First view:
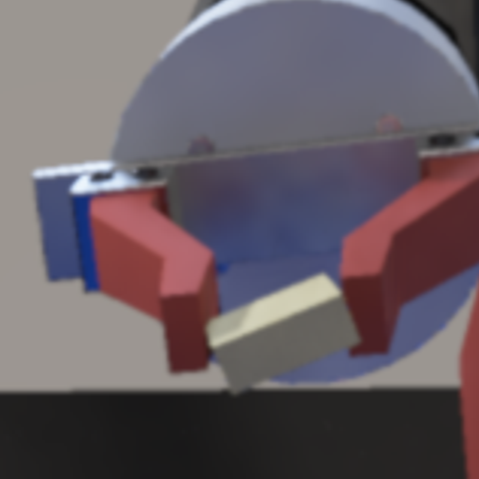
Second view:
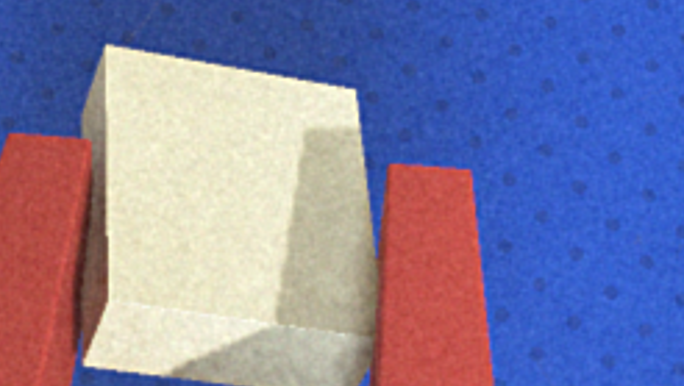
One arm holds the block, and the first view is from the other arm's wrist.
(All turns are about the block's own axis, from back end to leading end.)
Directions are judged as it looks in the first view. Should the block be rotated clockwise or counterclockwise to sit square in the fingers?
Clockwise
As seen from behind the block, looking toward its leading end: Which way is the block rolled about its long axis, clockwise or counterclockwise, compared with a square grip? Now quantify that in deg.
16° clockwise
